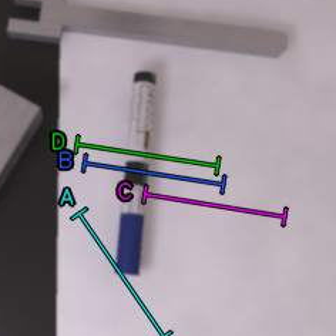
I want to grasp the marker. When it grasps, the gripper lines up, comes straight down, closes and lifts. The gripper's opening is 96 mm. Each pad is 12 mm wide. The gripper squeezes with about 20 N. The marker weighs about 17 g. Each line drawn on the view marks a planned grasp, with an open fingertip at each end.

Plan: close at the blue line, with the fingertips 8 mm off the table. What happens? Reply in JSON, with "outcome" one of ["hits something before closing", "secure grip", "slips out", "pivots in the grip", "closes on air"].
{"outcome": "secure grip"}
